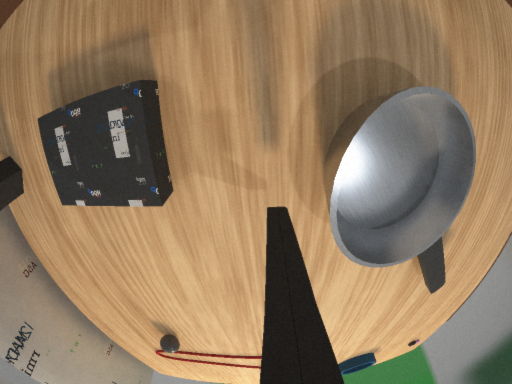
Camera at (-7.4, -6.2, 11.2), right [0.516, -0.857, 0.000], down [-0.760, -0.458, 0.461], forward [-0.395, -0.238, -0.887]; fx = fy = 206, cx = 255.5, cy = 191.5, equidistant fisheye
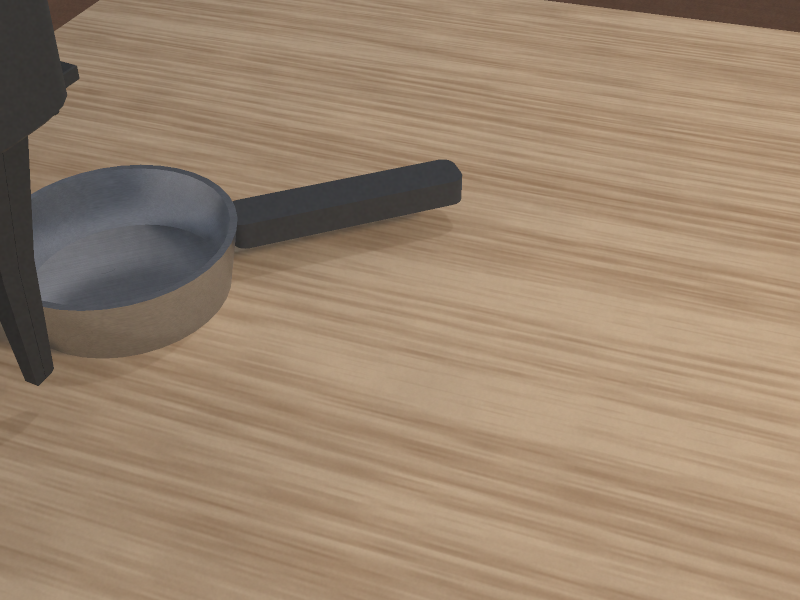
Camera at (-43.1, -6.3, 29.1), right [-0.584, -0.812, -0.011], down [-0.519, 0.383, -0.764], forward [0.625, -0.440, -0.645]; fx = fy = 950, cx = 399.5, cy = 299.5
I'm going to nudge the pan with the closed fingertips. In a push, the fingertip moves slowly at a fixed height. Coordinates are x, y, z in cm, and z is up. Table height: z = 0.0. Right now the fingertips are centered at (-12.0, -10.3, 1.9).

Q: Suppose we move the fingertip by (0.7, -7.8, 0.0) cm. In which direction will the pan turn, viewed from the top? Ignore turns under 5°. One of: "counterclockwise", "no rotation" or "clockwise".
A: counterclockwise

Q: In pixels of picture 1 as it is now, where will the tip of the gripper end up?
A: (371, 248)

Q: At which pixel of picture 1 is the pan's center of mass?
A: (405, 189)

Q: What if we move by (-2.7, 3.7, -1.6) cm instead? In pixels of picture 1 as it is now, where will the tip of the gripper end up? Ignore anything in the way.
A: (200, 202)
